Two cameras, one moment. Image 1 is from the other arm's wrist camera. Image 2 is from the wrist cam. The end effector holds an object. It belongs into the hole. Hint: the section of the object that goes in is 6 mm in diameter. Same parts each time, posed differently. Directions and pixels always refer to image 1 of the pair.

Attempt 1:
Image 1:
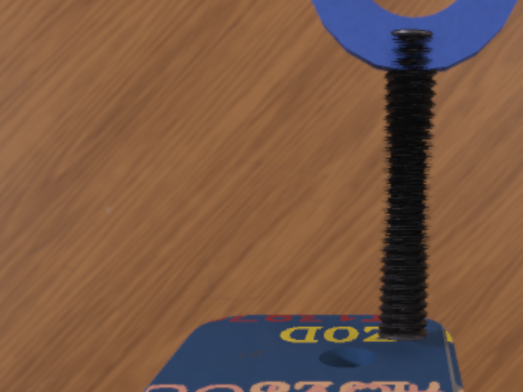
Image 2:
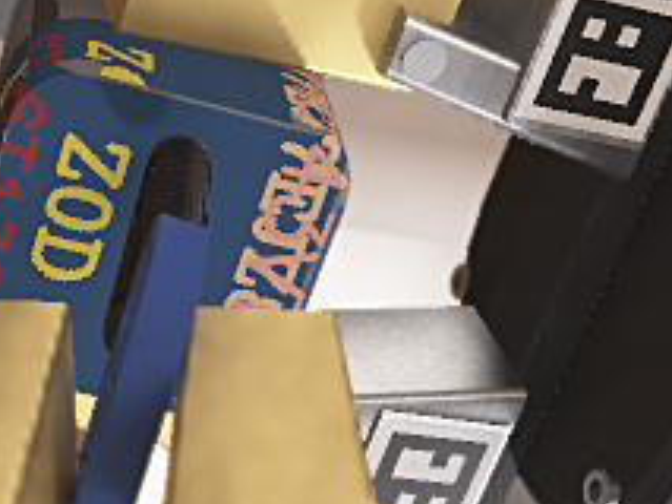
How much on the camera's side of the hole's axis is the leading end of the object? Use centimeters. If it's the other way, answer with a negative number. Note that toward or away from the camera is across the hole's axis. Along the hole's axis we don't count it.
-0.10
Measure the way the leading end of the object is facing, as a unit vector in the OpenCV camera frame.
[-0.03, 0.98, 0.20]

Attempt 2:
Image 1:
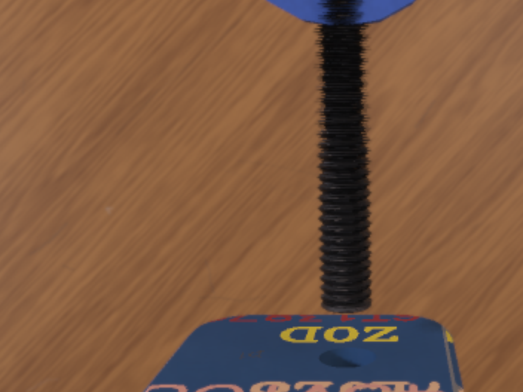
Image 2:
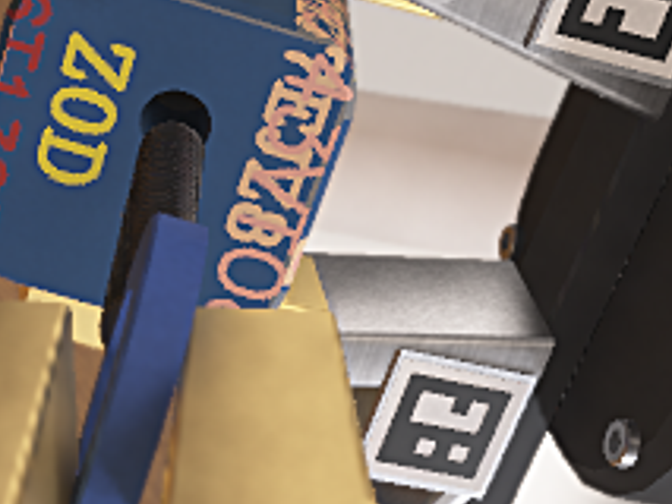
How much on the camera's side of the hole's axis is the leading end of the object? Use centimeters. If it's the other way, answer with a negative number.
0.02
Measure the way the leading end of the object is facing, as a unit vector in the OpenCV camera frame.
[0.00, 0.94, 0.34]

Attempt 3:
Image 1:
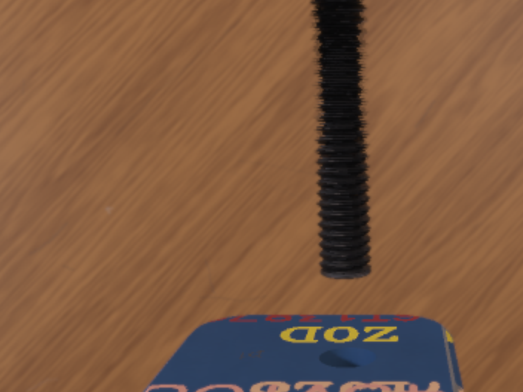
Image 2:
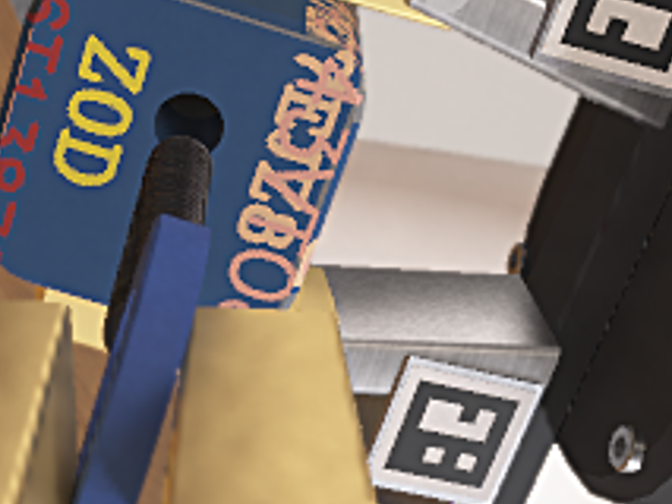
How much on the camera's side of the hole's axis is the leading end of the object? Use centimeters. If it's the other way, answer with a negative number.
0.00
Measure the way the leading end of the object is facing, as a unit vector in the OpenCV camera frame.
[0.01, 0.94, 0.34]

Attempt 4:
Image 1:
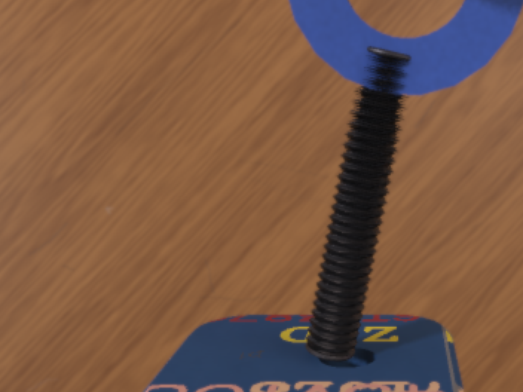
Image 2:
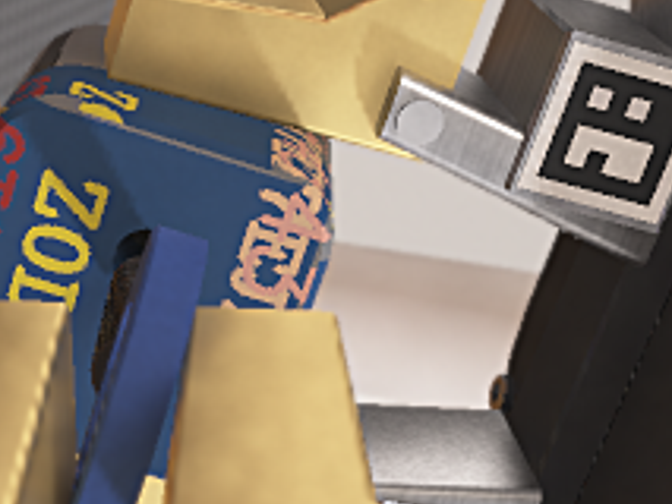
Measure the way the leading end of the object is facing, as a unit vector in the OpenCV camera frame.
[-0.21, 0.91, 0.34]
